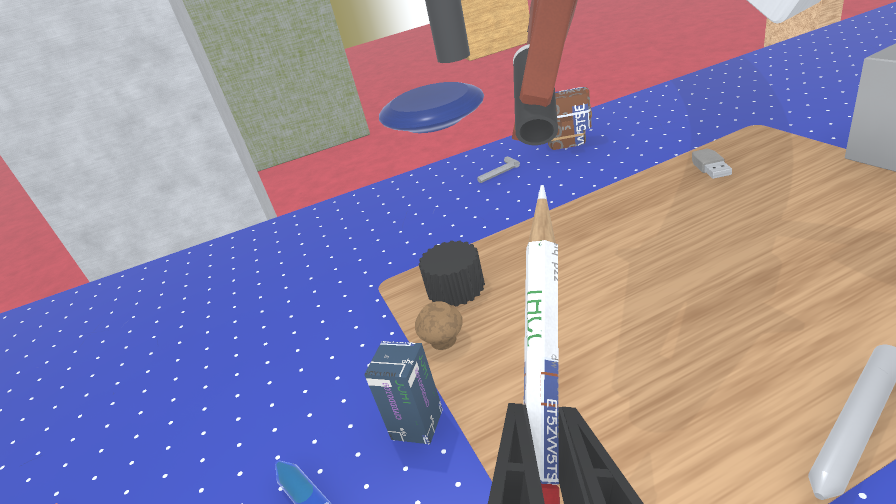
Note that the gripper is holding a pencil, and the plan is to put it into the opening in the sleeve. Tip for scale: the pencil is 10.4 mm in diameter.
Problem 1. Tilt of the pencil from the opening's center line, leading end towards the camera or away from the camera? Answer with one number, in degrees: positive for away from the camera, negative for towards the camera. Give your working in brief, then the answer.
If it were straight, the pencil would be seen about 53° from end-on
It's seen about 63° from end-on
Its back end leans 63 - 53 = 10° away from the camera, so its leading end points towards the camera
Answer: -10

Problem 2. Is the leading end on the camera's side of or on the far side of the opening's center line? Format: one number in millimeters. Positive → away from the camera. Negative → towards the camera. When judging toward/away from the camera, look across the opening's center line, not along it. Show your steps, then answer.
Leading end at [542, 185], opening at [536, 131]
Gap along the axis ≈ 20.3 mm
Pushed straight in, it lands at [539, 138]
Its miss has a component of 7.6 px away from the camera
Scale that way ≈ 1.99 px/mm
Offset = 7.6 / 1.99 = 3.8 mm
Answer: +3.8

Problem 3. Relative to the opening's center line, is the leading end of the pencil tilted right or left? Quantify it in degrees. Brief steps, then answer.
Leading end at [542, 185]
50 mm back along its center line: [541, 337]
If it were straight, that would be at [550, 328]
The difference has a component of 10.3 px left
At about 3.52 px/mm, that's 10.3 / 3.52 = 2.9 mm
Its back end leans asin(2.9 / 50) = 3° that way, so its leading end points right
Answer: right, 3°
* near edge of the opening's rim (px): [535, 119]
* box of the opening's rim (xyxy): [519, 119, 553, 142]
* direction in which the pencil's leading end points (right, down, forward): [0.06, -0.94, 0.34]
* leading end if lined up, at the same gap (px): [539, 178]
